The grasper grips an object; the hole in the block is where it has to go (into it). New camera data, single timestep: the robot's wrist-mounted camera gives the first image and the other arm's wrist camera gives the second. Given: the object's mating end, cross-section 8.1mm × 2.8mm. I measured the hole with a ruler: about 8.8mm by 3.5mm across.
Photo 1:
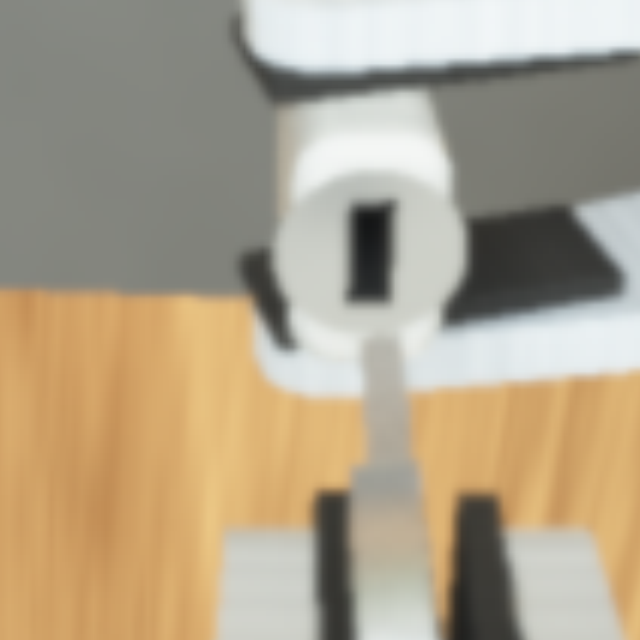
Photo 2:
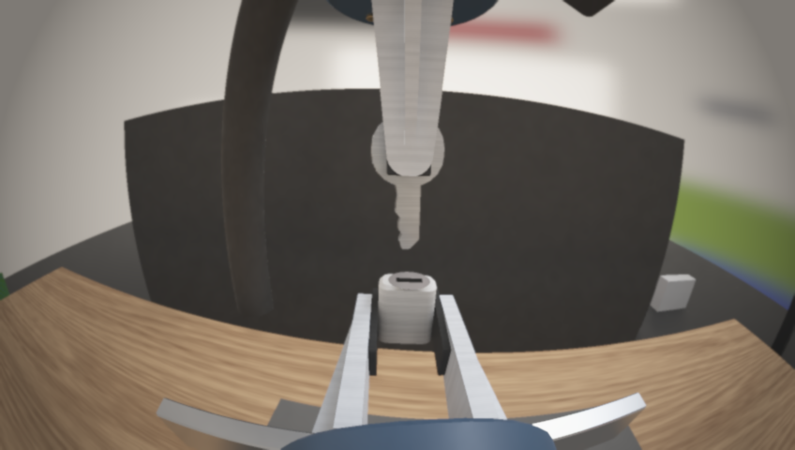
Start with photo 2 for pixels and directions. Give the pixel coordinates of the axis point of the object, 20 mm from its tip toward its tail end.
(406, 184)
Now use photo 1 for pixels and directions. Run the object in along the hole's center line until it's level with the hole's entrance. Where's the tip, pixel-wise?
(368, 276)
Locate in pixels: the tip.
(384, 360)
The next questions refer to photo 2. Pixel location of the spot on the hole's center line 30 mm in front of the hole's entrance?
(414, 190)
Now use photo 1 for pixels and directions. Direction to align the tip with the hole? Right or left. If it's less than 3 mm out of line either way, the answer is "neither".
neither
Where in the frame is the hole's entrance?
(370, 253)
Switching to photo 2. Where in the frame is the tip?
(405, 247)
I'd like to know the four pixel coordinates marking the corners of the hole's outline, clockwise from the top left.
(396, 277), (422, 278), (422, 283), (396, 282)
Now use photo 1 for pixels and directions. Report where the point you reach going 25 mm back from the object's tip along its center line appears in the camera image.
(402, 600)
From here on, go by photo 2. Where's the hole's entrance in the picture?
(409, 280)
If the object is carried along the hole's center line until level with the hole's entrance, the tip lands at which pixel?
(403, 280)
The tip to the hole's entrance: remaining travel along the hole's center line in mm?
11 mm
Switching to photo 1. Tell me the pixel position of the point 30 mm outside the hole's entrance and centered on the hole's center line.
(418, 499)
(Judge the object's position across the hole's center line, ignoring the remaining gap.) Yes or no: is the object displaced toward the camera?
No
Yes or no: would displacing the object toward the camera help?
Yes
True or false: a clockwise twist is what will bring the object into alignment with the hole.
True
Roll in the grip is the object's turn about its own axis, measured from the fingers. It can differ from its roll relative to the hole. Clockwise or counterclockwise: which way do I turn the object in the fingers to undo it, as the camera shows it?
clockwise
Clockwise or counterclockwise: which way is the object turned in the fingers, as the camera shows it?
counterclockwise
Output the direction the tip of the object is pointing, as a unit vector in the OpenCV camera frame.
[-0.04, -0.41, 0.91]
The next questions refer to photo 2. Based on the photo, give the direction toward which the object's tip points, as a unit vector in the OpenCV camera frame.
[-0.02, 0.98, 0.18]
